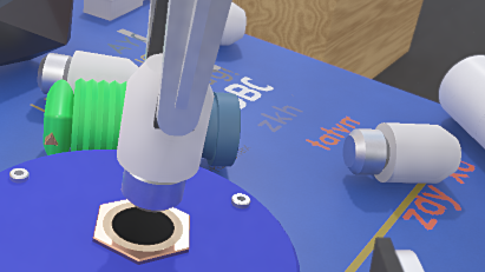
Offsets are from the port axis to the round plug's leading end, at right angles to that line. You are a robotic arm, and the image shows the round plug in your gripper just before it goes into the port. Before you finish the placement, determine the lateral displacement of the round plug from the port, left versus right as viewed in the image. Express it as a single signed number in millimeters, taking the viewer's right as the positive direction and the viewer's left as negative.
+1 mm
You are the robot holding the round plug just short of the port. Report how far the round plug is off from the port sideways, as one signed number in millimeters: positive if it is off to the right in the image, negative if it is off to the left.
+1 mm
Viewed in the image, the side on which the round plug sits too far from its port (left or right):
Right
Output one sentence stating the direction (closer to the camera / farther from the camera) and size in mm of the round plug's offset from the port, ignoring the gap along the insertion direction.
The round plug is 2 mm farther from the camera.
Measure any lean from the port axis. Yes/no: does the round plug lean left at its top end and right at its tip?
no
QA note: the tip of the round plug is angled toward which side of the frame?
Left
